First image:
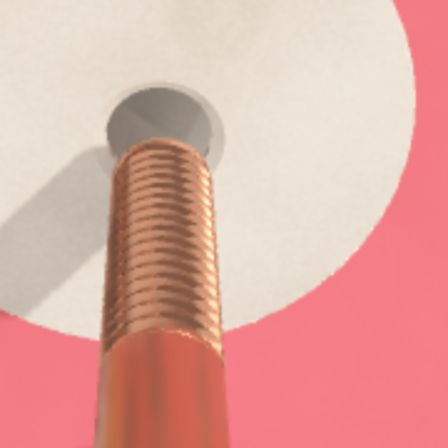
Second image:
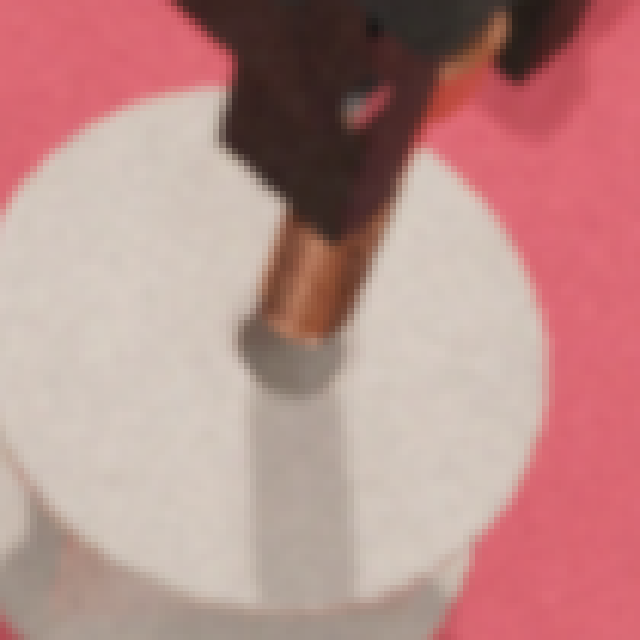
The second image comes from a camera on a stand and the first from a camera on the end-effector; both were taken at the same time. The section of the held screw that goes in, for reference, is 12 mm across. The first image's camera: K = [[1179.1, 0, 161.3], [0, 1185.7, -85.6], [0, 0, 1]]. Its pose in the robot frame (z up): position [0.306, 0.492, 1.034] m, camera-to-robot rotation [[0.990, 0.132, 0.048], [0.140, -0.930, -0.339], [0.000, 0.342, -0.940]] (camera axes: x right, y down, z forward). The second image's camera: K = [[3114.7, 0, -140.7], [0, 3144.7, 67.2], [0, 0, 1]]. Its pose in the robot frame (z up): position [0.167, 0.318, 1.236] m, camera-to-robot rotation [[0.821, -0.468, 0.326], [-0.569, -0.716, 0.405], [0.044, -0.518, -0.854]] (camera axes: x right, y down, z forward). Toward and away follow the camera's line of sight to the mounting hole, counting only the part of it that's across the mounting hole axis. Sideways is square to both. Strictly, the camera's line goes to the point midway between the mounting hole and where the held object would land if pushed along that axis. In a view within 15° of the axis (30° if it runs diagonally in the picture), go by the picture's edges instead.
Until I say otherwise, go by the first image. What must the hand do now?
It's lined up and straight, so push it straight in.
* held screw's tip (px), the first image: (161, 180)
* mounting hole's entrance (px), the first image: (159, 140)
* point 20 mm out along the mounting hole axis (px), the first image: (158, 236)
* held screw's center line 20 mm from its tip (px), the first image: (161, 289)
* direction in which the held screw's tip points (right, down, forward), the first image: [0.00, -0.34, 0.94]
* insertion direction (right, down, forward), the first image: [0.00, -0.34, 0.94]
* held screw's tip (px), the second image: (306, 298)
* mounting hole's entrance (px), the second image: (293, 340)
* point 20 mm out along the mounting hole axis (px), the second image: (322, 261)
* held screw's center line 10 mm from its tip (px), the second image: (320, 258)
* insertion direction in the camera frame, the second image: [-0.04, 0.52, 0.85]
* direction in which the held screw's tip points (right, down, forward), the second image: [-0.04, 0.52, 0.85]
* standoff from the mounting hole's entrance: 10 mm
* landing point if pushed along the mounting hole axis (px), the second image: (292, 336)
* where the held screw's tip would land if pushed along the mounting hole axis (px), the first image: (161, 137)
